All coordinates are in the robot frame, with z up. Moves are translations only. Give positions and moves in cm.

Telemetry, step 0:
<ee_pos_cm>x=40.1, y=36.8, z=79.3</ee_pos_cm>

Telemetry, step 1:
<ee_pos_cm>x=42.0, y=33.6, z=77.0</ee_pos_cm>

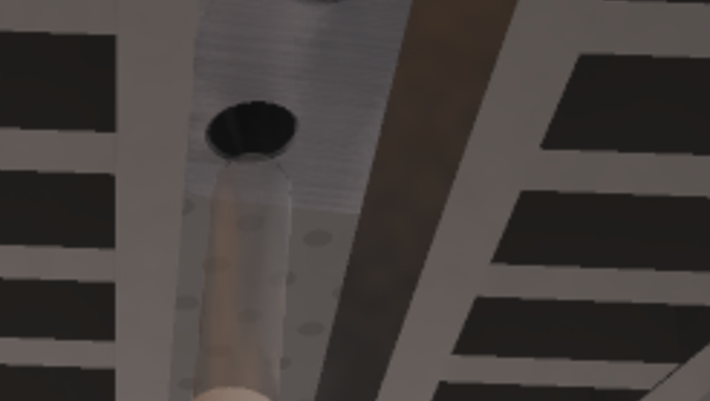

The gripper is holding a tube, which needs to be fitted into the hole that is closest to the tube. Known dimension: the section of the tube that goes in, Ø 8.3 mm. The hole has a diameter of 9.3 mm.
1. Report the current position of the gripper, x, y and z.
x=42.0, y=33.6, z=77.0
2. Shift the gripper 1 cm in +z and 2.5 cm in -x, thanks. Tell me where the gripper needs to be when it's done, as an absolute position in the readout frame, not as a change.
x=39.5, y=33.6, z=78.0
